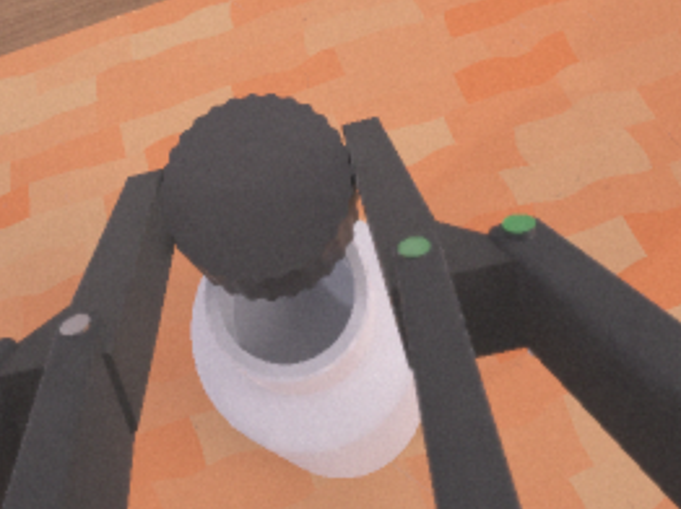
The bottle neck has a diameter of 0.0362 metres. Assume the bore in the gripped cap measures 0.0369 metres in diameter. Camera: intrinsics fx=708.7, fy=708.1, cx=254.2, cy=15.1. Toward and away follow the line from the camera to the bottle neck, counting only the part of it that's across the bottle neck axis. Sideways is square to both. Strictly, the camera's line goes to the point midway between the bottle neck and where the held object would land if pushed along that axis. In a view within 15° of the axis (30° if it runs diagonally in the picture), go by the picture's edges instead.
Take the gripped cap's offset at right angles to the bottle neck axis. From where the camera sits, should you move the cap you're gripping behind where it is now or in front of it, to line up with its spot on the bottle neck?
In front

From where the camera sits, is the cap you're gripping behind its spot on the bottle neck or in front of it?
Behind

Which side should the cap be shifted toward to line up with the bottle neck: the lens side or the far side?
the lens side
